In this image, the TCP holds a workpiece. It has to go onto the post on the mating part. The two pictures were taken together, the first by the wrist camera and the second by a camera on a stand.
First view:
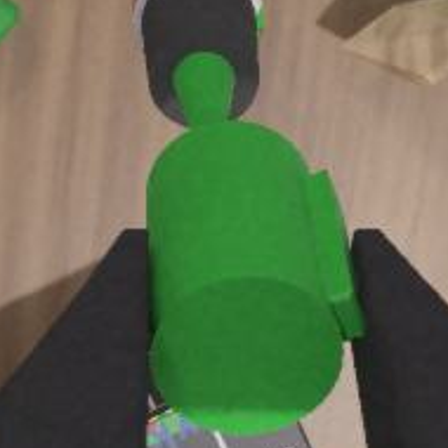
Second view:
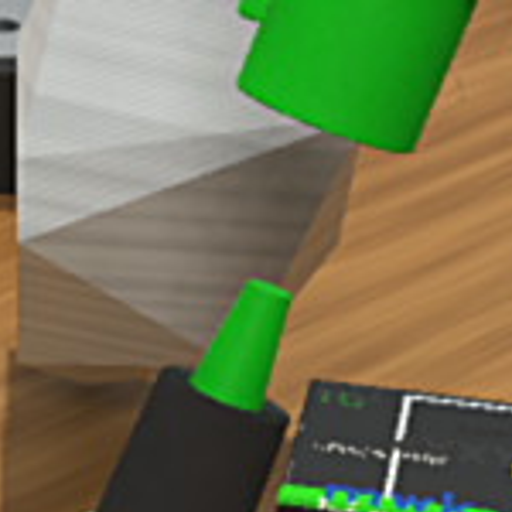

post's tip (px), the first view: (207, 122)
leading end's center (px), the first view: (228, 192)
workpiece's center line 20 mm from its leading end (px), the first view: (240, 296)
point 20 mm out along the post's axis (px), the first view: (215, 211)
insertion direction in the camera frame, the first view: [-0.02, -0.55, 0.84]
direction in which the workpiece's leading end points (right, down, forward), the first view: [-0.02, -0.55, 0.84]
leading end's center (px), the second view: (323, 118)
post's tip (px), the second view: (270, 288)
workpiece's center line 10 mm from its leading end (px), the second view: (366, 15)
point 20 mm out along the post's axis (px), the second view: (354, 87)
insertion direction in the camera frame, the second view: [-0.33, 0.86, 0.38]
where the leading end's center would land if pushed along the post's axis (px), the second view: (255, 282)
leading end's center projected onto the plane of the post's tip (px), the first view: (221, 121)

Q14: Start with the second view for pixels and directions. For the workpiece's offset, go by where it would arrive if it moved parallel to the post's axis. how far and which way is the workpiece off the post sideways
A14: 1.5 mm left

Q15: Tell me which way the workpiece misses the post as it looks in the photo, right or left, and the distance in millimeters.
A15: Left, 1.5 millimeters

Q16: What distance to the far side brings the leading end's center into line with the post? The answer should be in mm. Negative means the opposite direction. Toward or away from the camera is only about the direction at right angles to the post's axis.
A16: -0.4
